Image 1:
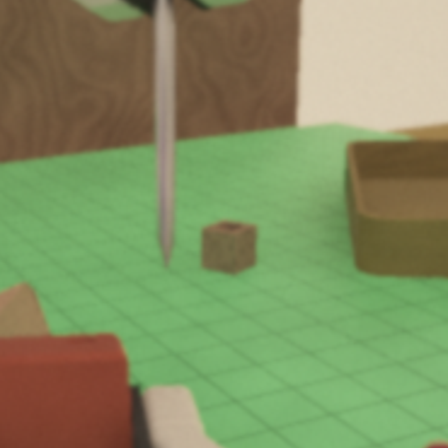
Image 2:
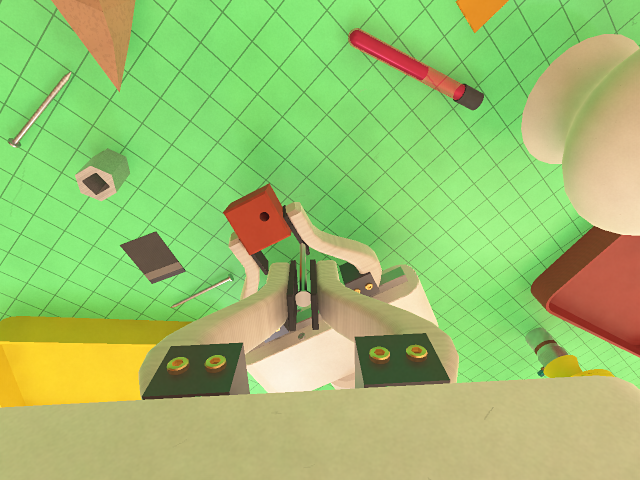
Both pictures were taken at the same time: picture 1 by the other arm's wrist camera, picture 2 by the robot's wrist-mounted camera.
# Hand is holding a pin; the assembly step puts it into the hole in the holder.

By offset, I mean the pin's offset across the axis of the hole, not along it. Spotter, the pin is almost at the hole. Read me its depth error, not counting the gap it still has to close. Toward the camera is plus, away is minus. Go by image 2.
-5 mm

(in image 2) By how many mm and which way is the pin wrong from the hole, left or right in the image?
21 mm right
